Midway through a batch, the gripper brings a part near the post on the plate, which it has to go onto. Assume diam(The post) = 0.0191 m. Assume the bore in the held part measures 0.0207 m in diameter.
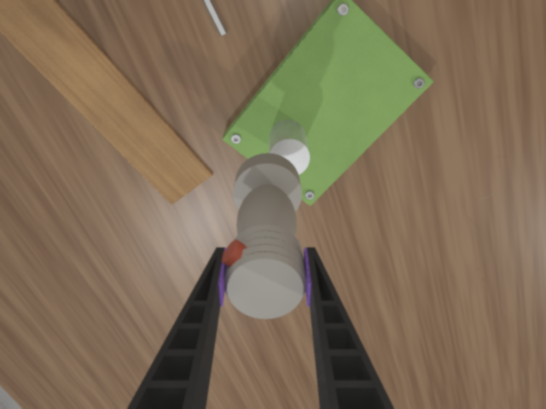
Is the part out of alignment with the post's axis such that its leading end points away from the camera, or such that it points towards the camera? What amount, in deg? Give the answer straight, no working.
0°
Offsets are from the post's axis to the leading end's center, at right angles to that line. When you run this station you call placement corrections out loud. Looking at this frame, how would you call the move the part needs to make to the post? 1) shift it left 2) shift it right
2
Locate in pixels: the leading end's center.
(267, 183)
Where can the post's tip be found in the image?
(289, 158)
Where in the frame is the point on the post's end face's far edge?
(289, 176)
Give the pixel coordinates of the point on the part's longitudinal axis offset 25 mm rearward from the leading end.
(267, 211)
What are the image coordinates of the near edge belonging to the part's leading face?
(266, 152)
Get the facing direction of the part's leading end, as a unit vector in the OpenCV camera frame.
[0.00, -0.47, 0.88]
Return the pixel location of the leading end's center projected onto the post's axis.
(291, 179)
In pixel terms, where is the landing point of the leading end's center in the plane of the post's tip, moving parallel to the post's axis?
(268, 161)
